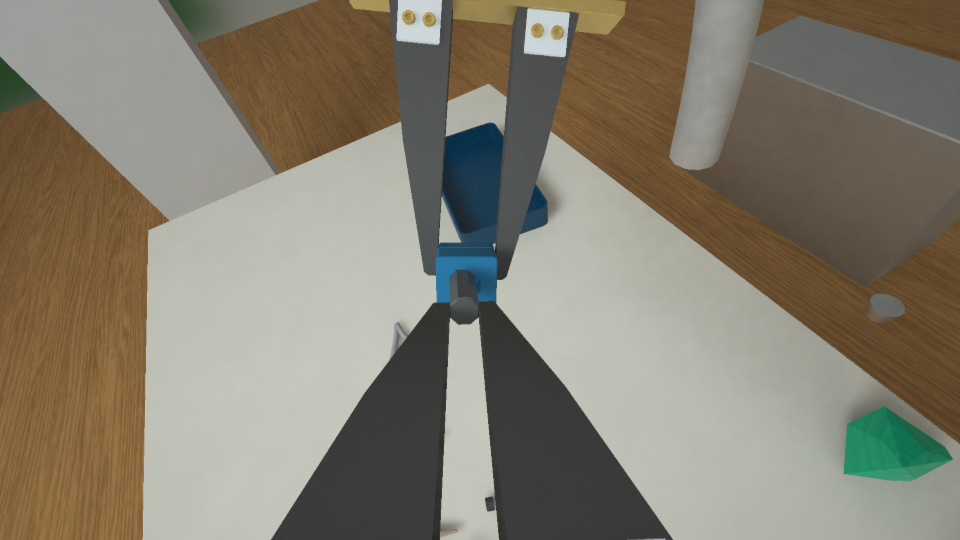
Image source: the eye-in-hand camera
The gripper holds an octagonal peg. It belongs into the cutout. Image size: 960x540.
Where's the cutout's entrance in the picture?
(466,286)

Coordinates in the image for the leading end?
(461,280)

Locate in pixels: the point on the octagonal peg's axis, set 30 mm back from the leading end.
(464,311)

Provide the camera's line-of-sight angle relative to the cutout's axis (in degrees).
21 degrees

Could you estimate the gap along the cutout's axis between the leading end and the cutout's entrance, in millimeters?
3.1 mm

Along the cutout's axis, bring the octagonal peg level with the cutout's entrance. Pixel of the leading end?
(461,278)

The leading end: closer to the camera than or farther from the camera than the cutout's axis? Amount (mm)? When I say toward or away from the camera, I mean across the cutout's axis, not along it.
Closer, 3.5 mm

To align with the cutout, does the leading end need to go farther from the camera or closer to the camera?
Farther

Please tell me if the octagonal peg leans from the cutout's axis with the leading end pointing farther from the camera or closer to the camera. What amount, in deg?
0 degrees

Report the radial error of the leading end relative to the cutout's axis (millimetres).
4.0 mm
